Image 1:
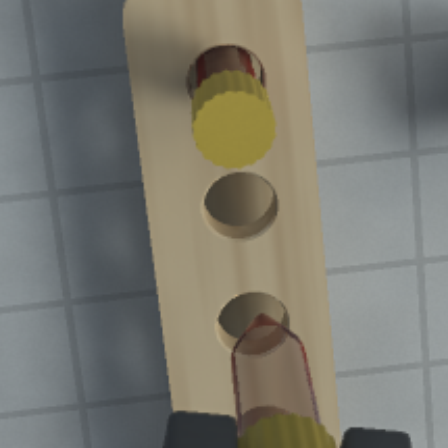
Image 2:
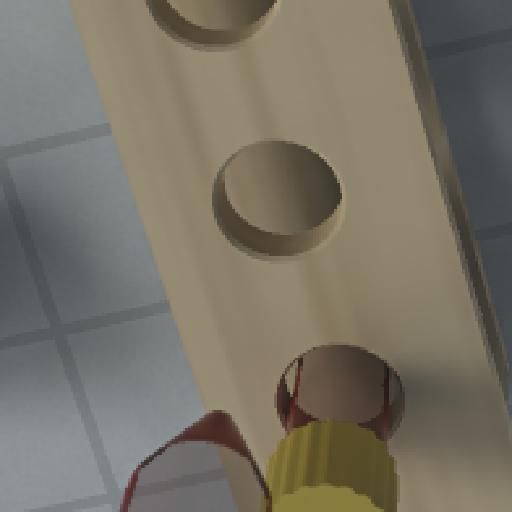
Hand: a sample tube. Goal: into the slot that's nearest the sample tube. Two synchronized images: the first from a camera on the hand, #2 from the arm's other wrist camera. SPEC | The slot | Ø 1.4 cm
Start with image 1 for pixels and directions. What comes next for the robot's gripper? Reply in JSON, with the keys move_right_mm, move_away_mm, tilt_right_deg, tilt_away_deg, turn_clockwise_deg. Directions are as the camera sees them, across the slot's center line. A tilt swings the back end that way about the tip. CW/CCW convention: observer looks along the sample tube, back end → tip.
{"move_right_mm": -0.8, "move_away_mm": 0.1, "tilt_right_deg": 0, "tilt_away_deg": 0, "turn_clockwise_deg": 0}
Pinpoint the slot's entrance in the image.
(239, 206)
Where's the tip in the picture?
(262, 321)
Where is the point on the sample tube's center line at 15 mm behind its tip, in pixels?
(271, 379)
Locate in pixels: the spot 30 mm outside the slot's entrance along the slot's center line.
(252, 288)
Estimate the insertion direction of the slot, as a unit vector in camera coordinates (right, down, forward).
[-0.07, -0.22, 0.97]
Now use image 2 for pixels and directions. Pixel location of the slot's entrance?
(279, 201)
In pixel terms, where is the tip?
(218, 425)
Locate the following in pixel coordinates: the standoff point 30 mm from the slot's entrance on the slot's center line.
(243, 351)
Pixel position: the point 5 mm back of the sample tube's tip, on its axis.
(208, 463)
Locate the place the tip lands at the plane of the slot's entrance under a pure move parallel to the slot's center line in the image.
(272, 204)
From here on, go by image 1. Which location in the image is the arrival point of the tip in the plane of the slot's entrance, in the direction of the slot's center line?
(243, 205)
